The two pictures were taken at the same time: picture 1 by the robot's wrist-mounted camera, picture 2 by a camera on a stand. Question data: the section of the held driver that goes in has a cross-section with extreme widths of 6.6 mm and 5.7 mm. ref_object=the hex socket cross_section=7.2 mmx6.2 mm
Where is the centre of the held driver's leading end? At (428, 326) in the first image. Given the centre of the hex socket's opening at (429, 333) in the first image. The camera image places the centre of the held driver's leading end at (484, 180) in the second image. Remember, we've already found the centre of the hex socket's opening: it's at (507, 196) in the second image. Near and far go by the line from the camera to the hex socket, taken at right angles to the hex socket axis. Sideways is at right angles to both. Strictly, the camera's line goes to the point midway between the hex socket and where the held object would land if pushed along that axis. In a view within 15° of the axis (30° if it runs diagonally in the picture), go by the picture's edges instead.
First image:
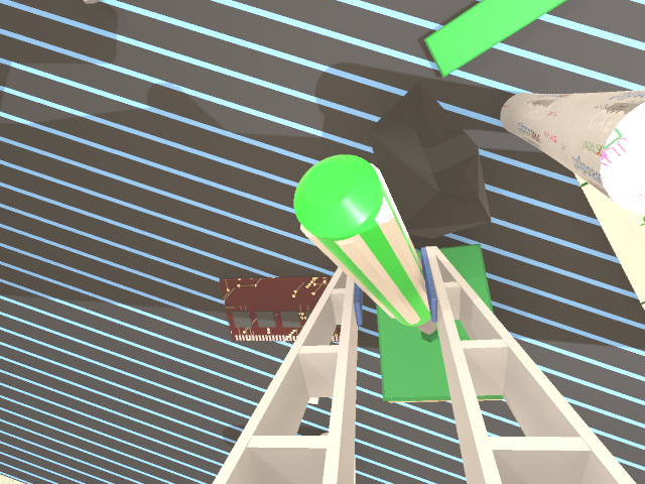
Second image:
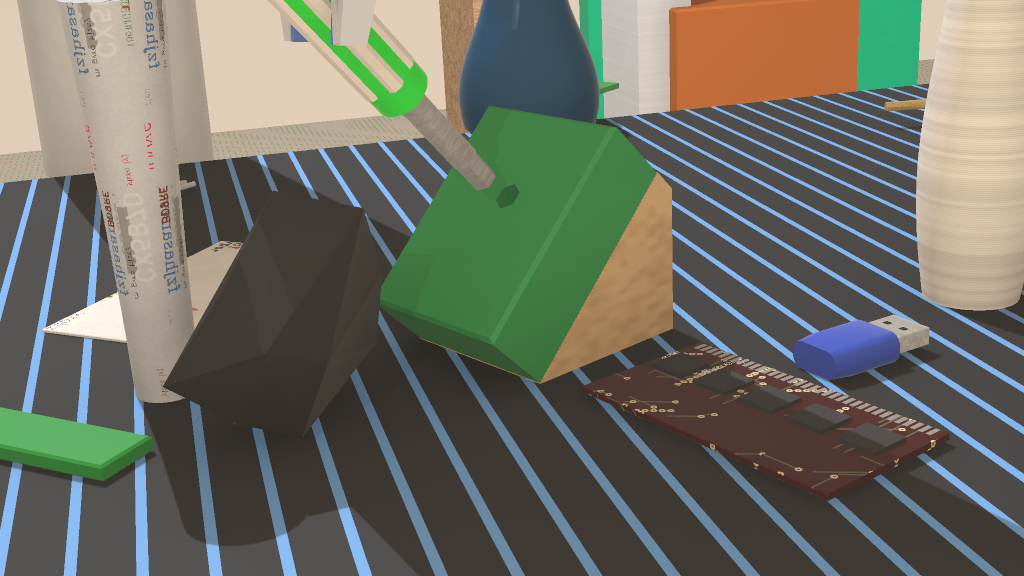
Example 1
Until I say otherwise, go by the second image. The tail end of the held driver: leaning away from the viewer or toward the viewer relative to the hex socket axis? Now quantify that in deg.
toward, 6 degrees
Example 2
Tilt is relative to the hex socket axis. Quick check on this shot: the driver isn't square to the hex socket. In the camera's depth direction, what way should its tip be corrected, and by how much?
Toward the camera, 6°
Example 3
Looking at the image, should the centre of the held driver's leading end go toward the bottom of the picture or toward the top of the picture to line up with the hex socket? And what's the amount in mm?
up, 1.0 mm
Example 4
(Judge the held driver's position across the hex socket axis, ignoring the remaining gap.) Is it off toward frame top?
No
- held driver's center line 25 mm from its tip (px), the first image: (418, 312)
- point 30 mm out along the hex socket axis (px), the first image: (427, 317)
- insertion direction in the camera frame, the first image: [0.26, 0.38, 0.89]
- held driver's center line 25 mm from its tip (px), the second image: (431, 122)
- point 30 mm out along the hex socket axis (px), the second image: (435, 127)
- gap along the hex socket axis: 9.1 mm
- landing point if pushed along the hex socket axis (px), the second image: (505, 200)
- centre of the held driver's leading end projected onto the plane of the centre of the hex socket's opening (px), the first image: (428, 330)
